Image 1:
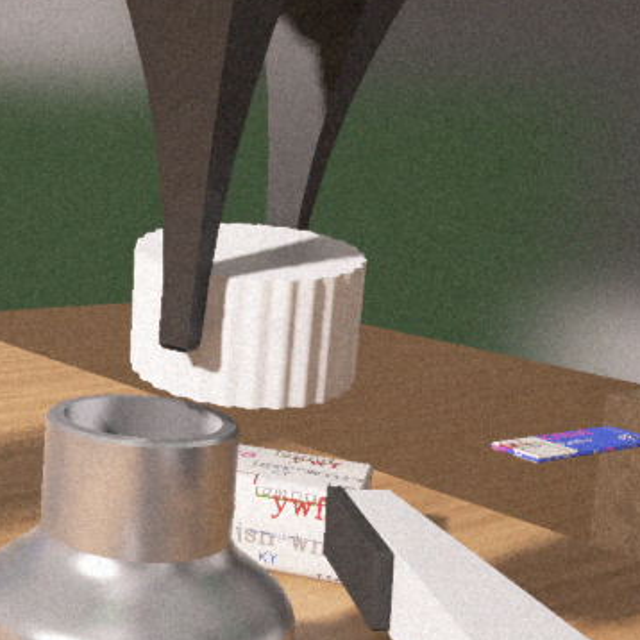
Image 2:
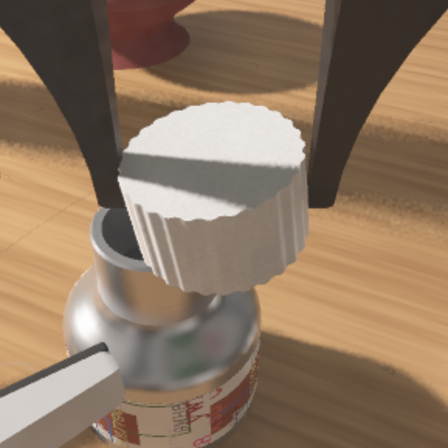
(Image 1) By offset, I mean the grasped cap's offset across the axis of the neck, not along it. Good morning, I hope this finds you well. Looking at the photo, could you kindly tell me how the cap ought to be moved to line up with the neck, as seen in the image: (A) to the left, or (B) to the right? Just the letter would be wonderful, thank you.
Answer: A

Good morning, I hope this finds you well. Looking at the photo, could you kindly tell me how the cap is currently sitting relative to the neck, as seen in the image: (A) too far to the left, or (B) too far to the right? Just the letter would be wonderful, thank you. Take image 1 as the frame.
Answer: B

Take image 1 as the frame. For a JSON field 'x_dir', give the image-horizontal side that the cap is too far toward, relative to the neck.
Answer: right

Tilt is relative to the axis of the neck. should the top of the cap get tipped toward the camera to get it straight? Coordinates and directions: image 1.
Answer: no

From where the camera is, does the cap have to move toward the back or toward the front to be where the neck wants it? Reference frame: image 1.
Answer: front

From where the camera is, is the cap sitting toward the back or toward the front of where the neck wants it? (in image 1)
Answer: back

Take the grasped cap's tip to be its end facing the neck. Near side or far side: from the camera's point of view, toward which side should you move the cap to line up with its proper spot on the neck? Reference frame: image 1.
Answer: Near side
